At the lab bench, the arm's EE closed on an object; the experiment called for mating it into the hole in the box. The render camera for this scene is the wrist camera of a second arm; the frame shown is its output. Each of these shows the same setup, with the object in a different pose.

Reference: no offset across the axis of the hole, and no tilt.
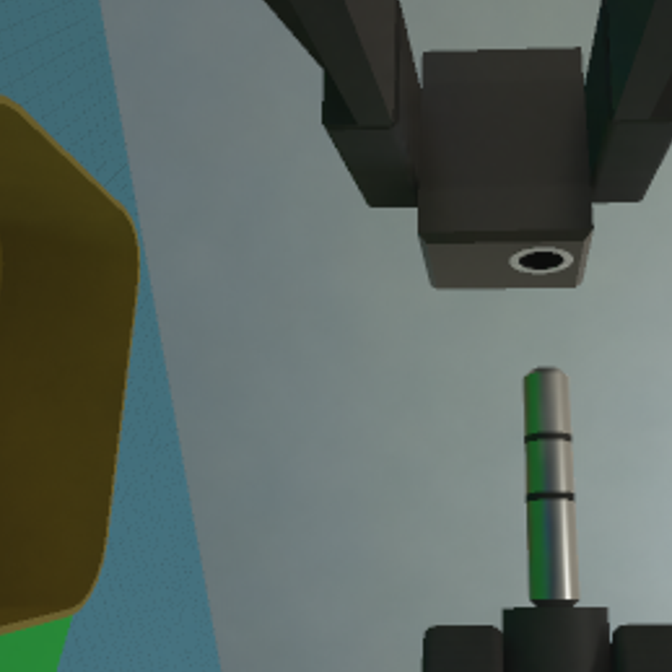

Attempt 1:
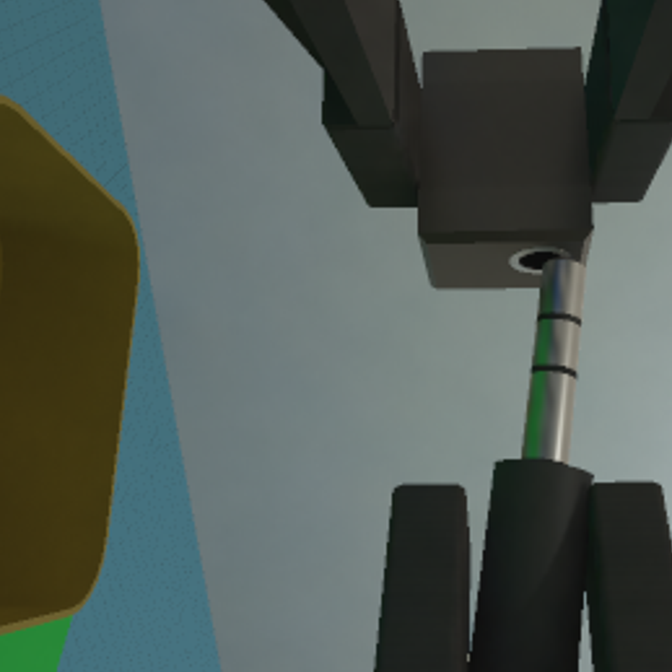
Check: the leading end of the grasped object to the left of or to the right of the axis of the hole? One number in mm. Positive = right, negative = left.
3
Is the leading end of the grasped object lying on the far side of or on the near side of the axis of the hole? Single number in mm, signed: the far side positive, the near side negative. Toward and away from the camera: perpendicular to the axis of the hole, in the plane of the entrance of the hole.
0
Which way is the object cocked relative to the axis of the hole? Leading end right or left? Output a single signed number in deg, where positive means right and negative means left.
8
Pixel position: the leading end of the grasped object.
(565,262)
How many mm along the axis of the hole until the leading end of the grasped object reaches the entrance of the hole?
0 mm

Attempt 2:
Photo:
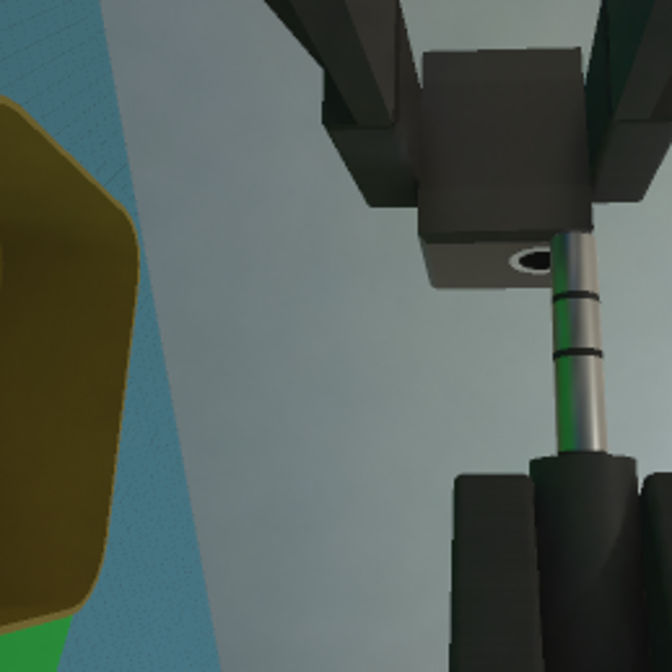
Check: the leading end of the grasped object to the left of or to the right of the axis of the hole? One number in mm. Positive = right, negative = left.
5
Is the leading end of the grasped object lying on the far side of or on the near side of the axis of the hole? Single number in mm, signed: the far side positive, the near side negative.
-9
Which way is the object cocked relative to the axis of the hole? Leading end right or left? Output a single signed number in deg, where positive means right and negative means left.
1
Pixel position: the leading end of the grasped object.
(572,235)
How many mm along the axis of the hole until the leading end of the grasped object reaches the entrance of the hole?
0 mm

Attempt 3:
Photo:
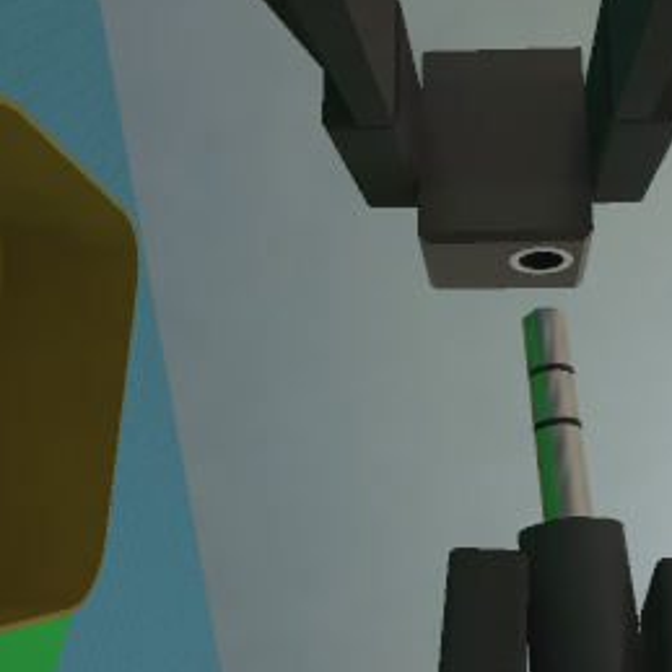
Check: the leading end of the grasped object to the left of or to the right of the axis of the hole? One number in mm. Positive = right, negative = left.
0
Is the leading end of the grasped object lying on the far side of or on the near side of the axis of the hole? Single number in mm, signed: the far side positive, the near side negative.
0
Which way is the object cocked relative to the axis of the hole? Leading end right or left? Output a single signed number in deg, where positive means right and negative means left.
-4
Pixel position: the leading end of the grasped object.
(543,314)
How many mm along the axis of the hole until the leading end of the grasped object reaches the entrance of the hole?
8 mm

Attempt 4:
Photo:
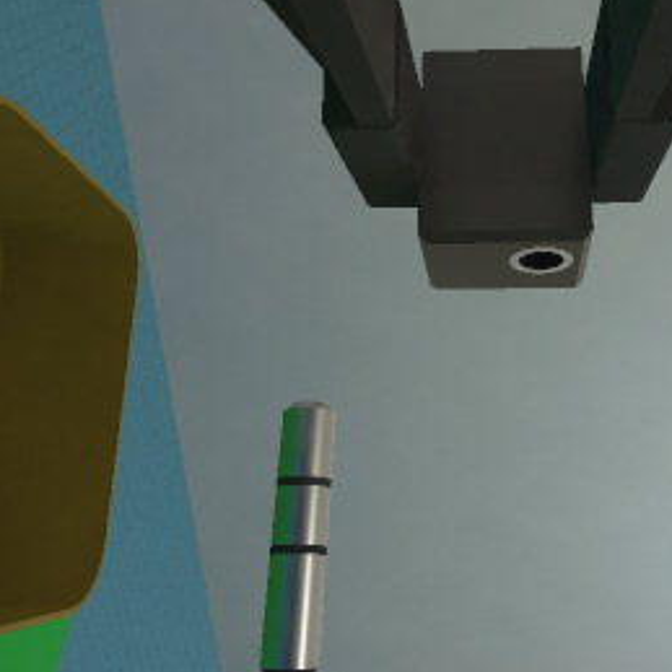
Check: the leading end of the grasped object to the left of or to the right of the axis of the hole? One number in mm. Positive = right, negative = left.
-31
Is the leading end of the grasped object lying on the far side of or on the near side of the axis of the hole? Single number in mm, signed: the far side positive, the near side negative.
-8
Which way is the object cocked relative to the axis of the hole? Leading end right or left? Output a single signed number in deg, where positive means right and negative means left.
0
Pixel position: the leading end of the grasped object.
(310,405)
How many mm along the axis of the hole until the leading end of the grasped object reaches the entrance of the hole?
24 mm

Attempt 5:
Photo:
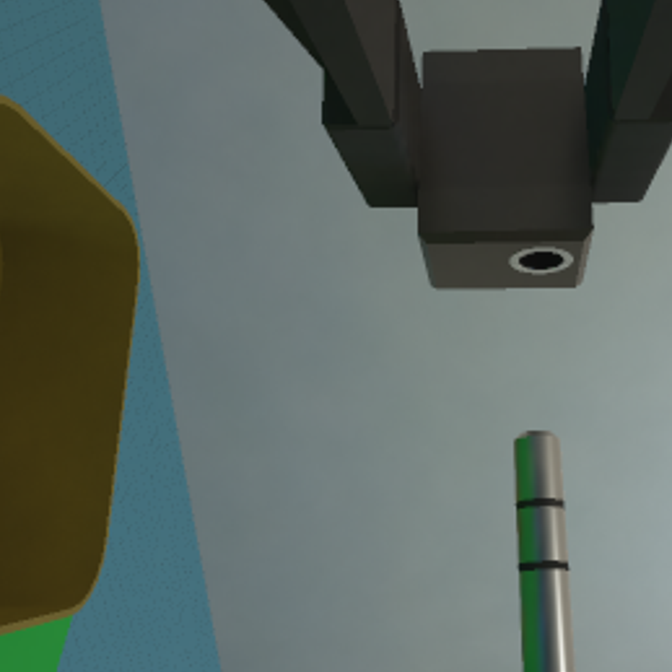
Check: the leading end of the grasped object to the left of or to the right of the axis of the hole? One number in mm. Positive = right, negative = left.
-2
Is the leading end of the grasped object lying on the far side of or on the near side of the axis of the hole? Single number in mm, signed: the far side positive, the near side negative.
1
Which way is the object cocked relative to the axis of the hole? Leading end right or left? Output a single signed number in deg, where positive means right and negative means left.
-1
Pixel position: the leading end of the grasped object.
(536,434)
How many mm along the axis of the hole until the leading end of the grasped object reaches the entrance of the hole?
25 mm

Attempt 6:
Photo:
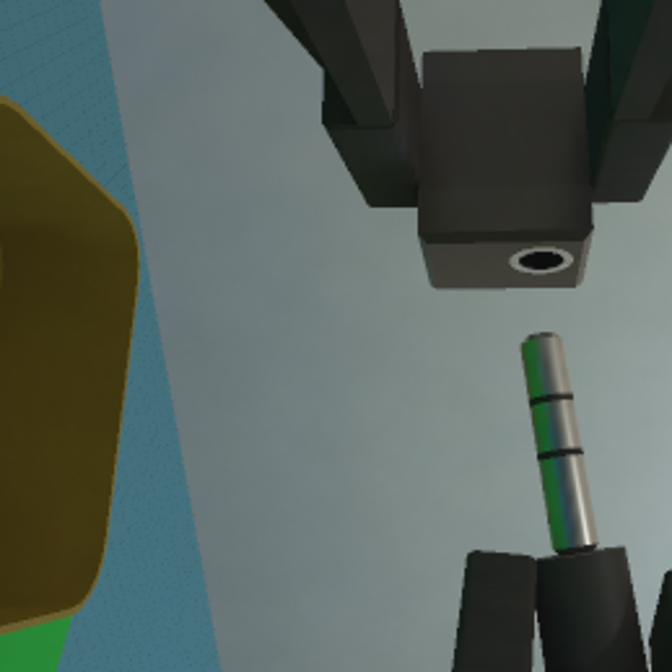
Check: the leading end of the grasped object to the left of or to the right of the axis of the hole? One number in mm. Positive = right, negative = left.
-1
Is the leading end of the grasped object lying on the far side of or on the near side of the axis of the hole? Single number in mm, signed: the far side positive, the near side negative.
4
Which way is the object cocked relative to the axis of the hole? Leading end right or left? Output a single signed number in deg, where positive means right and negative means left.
-7
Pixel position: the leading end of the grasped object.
(540,336)
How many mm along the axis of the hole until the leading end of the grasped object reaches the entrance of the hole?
10 mm

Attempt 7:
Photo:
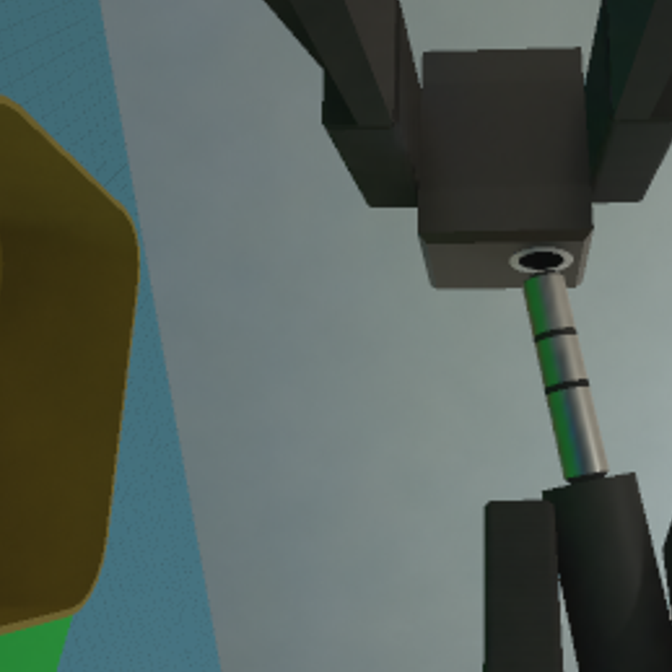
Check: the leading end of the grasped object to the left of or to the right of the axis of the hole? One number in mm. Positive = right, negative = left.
0
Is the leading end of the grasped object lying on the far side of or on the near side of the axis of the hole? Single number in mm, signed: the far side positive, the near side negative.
2
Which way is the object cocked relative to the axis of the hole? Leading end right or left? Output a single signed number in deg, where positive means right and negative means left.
-10
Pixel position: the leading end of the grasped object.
(541,275)
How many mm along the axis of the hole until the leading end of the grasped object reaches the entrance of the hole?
2 mm
